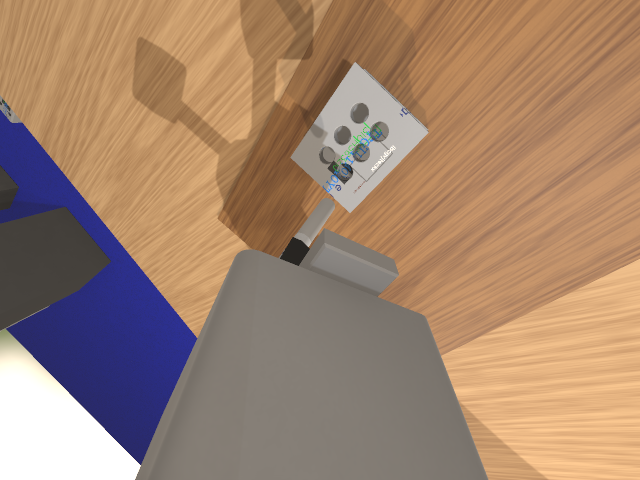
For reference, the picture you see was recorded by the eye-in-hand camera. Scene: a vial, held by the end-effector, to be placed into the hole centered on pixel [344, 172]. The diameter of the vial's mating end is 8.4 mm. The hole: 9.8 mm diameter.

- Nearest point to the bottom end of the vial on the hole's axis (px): (332, 180)
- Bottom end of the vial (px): (328, 203)
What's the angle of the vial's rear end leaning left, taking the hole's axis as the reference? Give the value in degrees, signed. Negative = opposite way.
11
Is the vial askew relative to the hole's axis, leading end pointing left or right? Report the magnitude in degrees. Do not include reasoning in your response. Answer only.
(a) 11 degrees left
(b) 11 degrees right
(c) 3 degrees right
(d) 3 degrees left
b
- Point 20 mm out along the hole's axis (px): (334, 179)
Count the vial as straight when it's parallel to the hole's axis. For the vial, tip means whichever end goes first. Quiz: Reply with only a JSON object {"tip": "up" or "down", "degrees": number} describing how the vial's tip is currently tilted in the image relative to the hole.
{"tip": "up", "degrees": 25}
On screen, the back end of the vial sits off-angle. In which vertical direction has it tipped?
Down
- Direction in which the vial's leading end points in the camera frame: [0.47, -0.71, 0.52]
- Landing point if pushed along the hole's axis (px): (340, 192)
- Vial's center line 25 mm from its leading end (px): (305, 236)
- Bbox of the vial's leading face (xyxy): [322, 197, 335, 209]
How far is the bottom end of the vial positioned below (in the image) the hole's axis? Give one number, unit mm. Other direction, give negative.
12
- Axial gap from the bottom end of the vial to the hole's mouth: 23 mm
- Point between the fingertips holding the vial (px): (285, 256)
